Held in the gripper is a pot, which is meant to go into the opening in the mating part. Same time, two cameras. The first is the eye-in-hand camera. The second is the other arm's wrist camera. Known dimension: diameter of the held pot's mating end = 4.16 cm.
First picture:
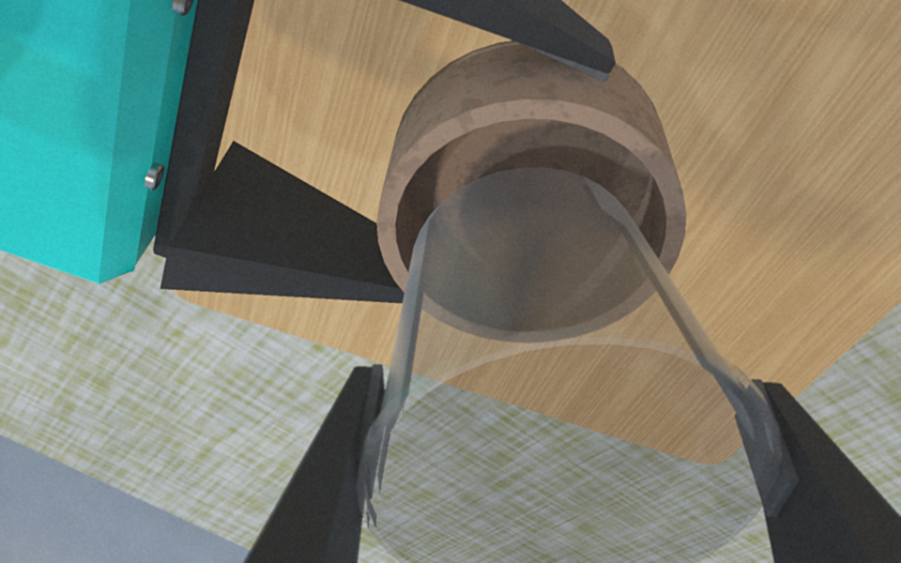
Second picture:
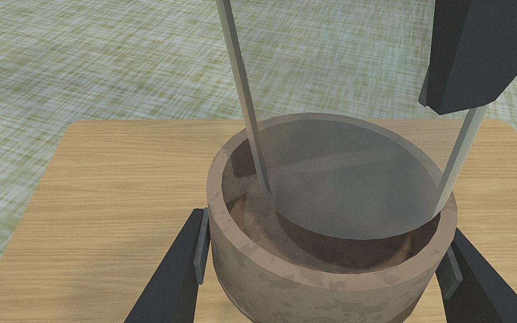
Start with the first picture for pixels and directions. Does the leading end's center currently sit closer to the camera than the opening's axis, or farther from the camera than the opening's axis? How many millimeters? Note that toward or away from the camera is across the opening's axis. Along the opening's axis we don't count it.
4.8 mm farther
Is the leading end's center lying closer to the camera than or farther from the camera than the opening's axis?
farther
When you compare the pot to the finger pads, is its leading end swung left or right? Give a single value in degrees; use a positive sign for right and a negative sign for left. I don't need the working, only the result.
-3.9
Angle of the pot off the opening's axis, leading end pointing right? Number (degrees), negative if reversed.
-5.7
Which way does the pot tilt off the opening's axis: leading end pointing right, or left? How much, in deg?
5.7° left
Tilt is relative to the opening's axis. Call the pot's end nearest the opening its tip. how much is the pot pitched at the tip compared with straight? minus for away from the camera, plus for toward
-4.4°
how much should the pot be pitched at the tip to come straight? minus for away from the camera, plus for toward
+4.4°
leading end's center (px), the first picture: (524, 269)
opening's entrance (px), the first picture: (528, 239)
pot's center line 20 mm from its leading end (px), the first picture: (538, 342)
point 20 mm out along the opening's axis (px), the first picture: (530, 317)
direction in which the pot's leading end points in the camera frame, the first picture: [-0.02, -0.61, 0.79]
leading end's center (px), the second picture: (350, 168)
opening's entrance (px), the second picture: (328, 181)
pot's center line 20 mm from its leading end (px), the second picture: (355, 88)
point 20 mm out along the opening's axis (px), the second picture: (343, 106)
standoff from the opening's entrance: 2.7 mm
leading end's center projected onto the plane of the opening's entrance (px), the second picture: (348, 177)
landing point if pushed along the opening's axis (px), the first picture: (524, 259)
